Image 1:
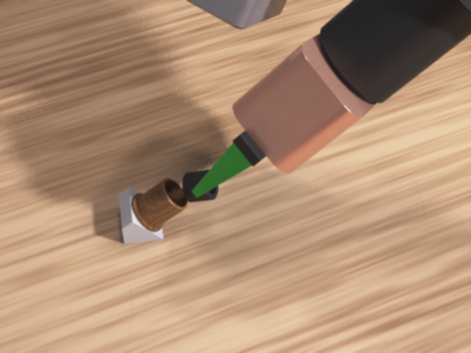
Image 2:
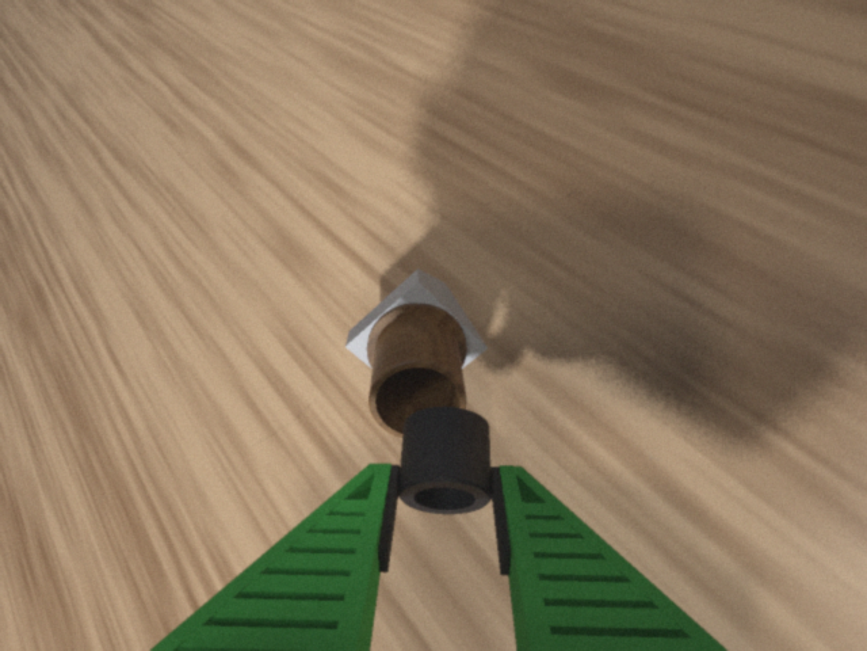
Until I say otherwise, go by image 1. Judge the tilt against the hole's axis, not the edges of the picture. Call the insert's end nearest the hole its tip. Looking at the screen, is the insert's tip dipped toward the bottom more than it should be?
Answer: No
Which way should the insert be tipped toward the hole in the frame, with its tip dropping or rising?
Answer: dropping
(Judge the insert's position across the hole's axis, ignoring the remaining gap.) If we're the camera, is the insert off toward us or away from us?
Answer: away from us
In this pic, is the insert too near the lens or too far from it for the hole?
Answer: Too far
